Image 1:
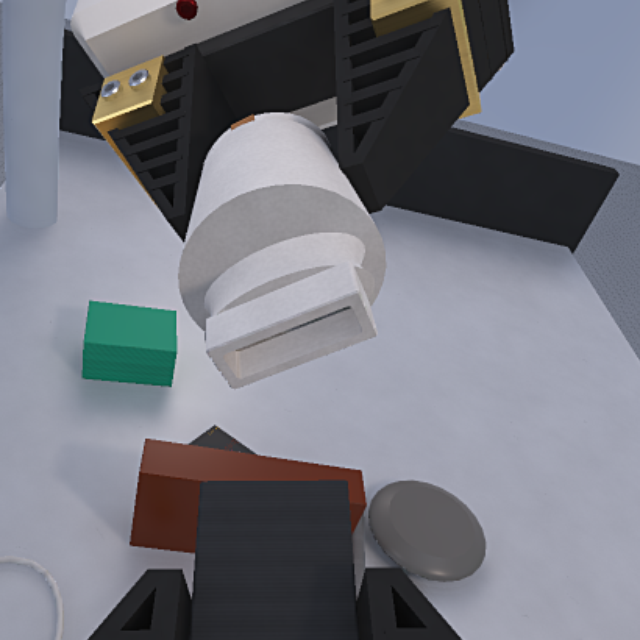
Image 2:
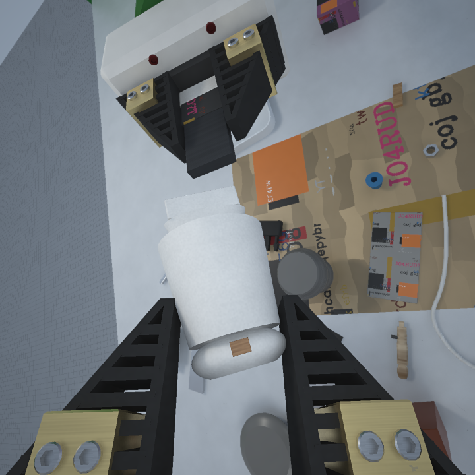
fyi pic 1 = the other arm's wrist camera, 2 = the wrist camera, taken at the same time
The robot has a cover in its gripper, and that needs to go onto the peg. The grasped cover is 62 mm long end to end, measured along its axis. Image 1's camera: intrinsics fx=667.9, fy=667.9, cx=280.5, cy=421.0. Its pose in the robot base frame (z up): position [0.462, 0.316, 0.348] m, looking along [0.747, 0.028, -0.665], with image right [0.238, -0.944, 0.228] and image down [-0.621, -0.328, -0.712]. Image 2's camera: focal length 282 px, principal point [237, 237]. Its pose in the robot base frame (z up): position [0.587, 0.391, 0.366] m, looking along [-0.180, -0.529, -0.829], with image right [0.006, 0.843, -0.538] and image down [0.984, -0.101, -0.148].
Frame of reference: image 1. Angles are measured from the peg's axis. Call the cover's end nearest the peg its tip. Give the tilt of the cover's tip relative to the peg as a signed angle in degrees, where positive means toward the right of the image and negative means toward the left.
+5°
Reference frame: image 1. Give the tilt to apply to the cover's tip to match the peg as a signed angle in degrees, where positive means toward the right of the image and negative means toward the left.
-5°
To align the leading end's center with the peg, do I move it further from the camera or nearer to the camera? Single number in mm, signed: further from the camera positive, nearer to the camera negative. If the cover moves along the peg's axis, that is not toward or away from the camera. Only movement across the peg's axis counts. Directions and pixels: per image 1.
+8.1
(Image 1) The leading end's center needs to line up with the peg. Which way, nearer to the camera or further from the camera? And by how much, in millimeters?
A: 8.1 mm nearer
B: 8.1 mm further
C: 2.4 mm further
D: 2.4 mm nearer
B
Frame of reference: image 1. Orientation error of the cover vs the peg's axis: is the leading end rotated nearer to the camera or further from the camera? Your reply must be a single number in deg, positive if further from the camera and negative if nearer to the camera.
-7
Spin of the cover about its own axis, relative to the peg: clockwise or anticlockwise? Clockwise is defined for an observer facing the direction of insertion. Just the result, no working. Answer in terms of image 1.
Clockwise
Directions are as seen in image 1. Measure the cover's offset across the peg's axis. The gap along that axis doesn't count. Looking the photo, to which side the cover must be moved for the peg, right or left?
Left
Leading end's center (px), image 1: [292, 344]
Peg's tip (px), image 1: [274, 490]
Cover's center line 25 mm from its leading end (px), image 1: [279, 257]
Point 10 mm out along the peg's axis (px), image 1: [274, 436]
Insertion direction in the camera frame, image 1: [0.01, 0.82, -0.57]
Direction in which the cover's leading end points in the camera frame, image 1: [0.08, 0.74, -0.67]
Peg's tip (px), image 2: [211, 166]
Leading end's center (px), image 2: [200, 199]
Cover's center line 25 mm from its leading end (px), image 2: [215, 257]
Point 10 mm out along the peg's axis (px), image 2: [213, 183]
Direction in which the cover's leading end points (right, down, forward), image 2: [-0.26, -0.88, 0.40]
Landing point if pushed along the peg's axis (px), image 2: [196, 157]
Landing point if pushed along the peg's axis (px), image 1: [294, 462]
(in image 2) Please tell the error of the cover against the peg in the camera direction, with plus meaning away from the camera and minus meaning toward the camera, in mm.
-6.3 mm
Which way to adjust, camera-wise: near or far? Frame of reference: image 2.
Far.
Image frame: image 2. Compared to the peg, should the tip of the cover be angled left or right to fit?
Right.
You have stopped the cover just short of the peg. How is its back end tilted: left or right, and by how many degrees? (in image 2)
Right, 7°
